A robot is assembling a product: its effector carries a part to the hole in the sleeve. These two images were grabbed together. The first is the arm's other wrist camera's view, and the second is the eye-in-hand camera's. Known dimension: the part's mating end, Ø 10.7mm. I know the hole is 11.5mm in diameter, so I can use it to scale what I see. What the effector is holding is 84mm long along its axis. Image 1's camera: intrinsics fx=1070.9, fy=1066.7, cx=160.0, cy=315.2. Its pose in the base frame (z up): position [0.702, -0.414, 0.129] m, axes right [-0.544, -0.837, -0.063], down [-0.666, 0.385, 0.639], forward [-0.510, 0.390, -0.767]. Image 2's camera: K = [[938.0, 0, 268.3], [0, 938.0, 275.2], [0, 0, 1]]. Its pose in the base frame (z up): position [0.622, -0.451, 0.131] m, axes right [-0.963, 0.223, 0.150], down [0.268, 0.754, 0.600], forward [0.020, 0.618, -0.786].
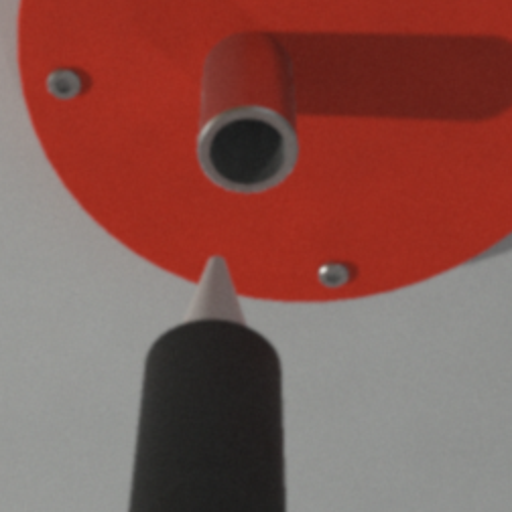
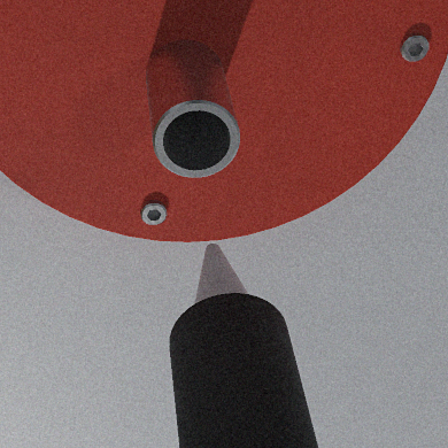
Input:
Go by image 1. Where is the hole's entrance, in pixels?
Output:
(247, 152)

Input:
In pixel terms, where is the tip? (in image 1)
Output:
(216, 262)

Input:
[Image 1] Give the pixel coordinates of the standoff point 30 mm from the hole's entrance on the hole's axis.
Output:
(247, 275)

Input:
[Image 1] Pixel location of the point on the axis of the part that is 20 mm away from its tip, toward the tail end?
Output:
(213, 365)

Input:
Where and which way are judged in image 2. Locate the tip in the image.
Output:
(212, 249)

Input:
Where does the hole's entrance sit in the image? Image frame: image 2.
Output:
(196, 141)

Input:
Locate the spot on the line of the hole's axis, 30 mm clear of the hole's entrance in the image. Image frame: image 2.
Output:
(215, 242)

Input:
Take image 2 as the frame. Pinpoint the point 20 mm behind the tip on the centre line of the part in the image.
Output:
(228, 335)

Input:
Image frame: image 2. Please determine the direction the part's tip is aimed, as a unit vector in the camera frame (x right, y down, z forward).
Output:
[-0.15, -0.60, 0.79]

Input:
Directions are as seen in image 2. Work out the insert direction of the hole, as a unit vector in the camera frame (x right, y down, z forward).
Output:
[-0.15, -0.60, 0.79]

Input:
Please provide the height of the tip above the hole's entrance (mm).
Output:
25.9

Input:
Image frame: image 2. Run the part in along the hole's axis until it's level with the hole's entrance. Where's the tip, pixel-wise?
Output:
(197, 162)

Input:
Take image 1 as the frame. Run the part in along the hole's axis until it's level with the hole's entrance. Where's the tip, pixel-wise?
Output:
(220, 158)

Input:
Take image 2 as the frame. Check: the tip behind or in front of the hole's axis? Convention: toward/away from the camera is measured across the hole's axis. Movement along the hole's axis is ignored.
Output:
Behind
